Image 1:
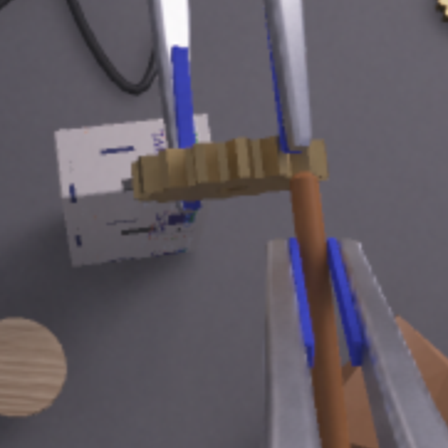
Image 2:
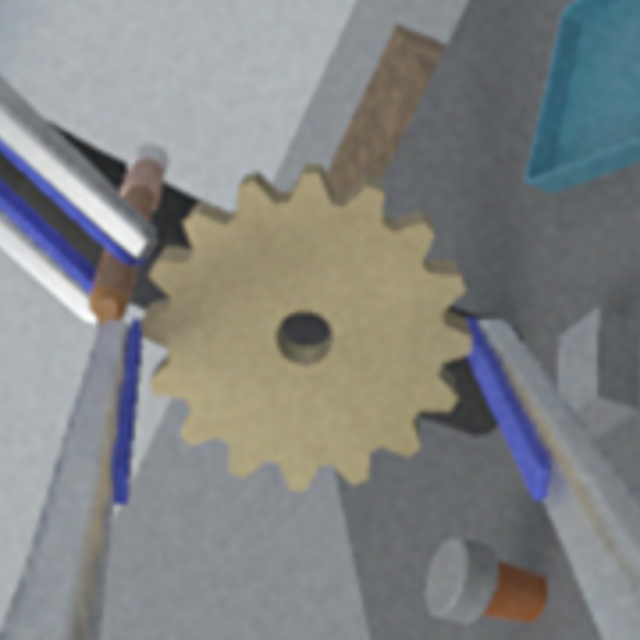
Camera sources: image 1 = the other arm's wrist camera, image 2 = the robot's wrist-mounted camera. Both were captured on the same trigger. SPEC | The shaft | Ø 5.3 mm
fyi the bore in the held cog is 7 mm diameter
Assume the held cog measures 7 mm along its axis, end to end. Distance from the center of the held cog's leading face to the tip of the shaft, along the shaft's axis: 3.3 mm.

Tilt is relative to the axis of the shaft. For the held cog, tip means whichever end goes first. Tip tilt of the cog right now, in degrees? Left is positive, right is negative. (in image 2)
-6°

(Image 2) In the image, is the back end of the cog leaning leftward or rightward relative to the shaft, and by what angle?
Leftward, 6°

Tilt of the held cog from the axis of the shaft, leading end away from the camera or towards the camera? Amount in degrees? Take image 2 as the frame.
3° away

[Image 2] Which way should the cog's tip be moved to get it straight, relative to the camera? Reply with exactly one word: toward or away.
toward

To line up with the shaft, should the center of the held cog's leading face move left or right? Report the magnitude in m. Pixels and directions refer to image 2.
0.0256 m left

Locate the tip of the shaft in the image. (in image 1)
(302, 173)

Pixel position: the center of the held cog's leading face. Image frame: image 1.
(231, 189)

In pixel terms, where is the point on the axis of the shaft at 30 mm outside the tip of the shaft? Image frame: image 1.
(283, 21)

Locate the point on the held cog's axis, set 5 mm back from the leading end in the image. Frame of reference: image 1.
(229, 165)

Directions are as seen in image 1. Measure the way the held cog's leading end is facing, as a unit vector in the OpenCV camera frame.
[0.11, 0.98, -0.19]

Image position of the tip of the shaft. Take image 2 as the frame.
(106, 308)

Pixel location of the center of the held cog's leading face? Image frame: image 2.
(307, 320)

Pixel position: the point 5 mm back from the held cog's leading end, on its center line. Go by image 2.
(305, 332)

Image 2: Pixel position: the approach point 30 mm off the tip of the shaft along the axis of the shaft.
(78, 403)

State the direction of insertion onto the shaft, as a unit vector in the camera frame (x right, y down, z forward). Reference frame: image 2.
[0.01, -0.20, 0.98]

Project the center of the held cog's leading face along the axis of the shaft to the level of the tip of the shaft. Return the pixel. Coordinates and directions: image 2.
(306, 311)

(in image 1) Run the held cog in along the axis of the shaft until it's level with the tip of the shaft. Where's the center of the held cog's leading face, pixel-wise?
(233, 205)

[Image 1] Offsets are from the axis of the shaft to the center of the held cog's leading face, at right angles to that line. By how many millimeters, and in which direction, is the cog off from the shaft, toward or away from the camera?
21.6 mm away from the camera

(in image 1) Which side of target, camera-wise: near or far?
Far.
